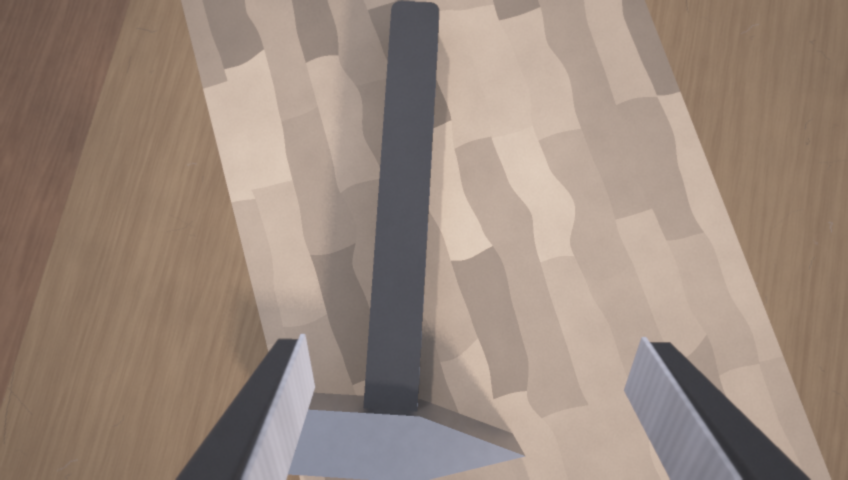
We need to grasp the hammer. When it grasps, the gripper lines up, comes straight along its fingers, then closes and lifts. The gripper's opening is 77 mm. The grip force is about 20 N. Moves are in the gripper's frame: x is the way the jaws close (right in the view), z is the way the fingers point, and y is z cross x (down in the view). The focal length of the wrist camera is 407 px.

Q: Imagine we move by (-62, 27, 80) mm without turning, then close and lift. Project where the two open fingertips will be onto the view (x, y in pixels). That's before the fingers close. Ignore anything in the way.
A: (228, 272) and (399, 273)

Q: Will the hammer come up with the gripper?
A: No
